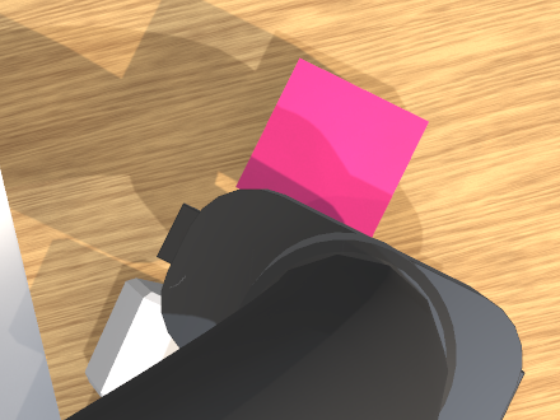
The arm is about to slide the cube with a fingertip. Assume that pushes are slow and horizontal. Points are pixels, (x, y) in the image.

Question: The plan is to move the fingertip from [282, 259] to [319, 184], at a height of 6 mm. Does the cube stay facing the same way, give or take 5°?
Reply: Yes.
